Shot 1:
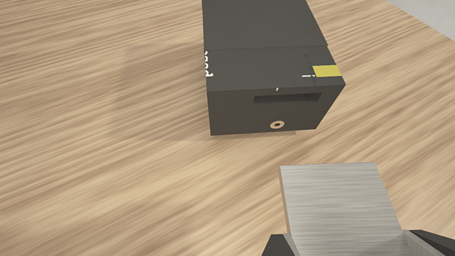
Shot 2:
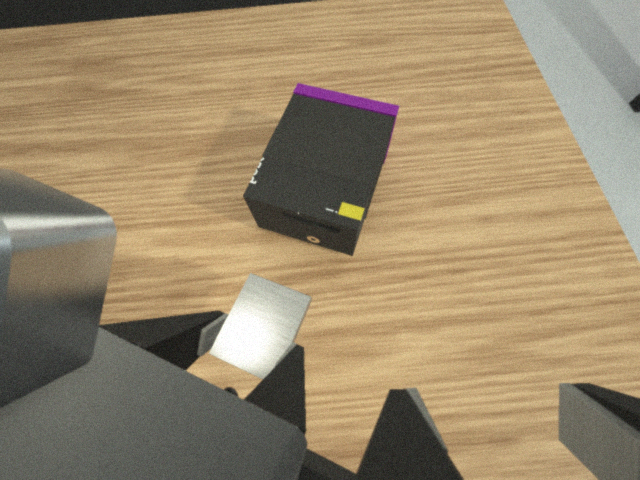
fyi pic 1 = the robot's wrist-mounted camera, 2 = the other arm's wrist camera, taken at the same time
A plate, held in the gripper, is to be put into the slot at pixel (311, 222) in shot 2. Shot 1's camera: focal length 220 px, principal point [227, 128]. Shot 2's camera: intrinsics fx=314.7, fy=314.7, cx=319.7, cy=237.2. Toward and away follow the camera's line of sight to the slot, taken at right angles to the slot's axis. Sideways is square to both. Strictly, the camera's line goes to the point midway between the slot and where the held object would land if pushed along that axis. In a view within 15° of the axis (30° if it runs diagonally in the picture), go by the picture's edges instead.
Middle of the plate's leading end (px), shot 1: [324, 166]
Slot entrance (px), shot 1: [287, 98]
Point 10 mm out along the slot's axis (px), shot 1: [291, 114]
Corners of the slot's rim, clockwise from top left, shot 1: [254, 96], [322, 92], [317, 101], [253, 104]
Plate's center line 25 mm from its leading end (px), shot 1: [345, 241]
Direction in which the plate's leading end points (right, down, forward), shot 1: [-0.02, -0.85, 0.53]
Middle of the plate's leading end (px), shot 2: [281, 285]
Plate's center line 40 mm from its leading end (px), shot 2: [243, 365]
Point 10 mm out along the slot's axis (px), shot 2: [305, 237]
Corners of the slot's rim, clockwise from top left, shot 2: [282, 211], [339, 228], [339, 233], [283, 217]
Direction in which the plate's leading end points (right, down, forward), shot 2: [0.38, -0.85, 0.36]
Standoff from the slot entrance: 43.6 mm
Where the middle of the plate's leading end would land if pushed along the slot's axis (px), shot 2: [310, 212]
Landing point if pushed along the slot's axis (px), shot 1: [295, 80]
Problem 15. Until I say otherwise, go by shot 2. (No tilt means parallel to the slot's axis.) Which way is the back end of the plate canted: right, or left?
It's canted left.
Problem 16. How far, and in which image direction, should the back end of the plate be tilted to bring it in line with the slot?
3° to the right
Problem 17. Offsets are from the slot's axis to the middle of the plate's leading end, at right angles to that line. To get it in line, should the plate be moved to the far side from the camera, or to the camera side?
To the far side from the camera, 13.5 mm.
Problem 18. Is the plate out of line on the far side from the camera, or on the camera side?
On the camera side, 13.5 mm.
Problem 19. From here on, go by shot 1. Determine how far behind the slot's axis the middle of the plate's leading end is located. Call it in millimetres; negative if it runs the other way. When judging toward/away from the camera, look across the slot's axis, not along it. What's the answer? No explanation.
-12.2
